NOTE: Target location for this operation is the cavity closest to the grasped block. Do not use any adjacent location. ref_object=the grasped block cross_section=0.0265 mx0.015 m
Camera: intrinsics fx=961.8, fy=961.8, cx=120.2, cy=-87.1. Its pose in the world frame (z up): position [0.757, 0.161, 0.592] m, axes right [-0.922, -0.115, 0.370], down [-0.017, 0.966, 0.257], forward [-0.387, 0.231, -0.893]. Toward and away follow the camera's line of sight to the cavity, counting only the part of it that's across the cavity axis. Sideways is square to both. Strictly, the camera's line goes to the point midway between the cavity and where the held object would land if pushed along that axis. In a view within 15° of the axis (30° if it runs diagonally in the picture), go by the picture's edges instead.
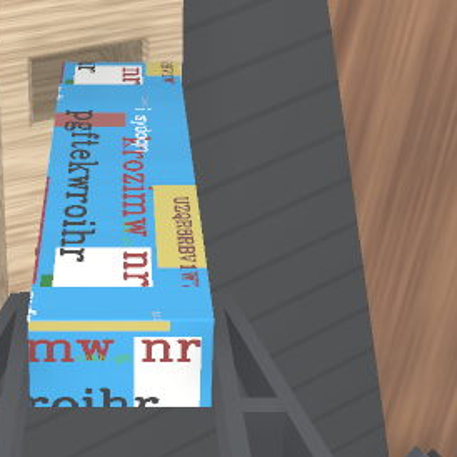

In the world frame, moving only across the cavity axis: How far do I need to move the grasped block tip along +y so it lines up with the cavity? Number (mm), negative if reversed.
0.7
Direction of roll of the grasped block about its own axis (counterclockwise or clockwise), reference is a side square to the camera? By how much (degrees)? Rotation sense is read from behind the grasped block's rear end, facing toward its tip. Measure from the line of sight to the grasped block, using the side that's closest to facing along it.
0 degrees
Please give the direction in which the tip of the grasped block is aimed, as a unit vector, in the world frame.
[-0.37, -0.04, -0.93]
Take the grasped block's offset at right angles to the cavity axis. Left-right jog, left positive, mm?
4.1 mm
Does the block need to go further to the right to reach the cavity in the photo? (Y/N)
N
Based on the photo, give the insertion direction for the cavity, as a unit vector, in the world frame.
[0.00, 0.00, -1.00]
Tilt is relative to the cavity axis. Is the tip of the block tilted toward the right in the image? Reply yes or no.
yes
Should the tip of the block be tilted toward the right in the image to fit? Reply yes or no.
no
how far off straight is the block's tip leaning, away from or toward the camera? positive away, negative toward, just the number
+13°
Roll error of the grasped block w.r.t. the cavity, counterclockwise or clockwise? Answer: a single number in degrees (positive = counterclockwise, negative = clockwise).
0
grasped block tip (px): (120, 92)
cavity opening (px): (90, 83)
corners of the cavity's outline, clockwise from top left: (32, 61), (144, 42), (144, 104), (34, 125)
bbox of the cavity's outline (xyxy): [32, 42, 144, 125]
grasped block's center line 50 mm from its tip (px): (120, 217)
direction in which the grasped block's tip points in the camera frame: [0.00, -0.27, 0.96]
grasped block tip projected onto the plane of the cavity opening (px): (109, 79)
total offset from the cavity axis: 4.9 mm
